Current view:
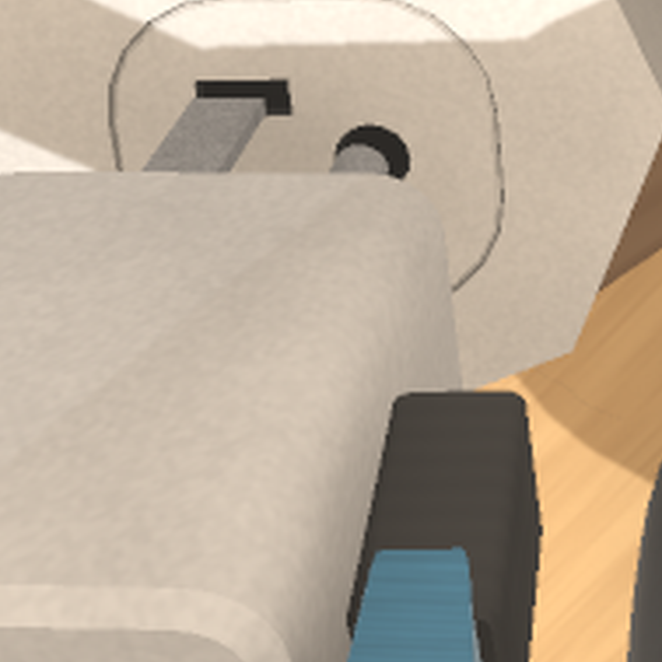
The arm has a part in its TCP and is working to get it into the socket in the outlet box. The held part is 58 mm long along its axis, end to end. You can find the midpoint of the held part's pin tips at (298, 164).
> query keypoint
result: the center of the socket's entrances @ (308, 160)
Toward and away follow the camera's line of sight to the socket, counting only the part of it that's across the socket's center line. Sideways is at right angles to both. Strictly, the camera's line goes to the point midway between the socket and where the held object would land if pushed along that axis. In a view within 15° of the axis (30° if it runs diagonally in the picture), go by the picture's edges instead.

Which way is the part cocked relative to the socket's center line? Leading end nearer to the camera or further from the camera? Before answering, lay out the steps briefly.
Leading end at (298, 164)
50 mm back along its center line: (38, 643)
If it were straight, that would be at (70, 584)
The difference has a component of 71.0 px further from the camera
At about 13.59 px/mm, that's 71.0 / 13.59 = 5.2 mm
Its tail end leans asin(5.2 / 50) = 6° that way, so its leading end points nearer to the camera
So: Nearer
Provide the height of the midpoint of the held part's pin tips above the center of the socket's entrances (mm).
2.4
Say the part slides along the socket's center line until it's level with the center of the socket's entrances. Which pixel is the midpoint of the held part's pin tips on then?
(305, 151)
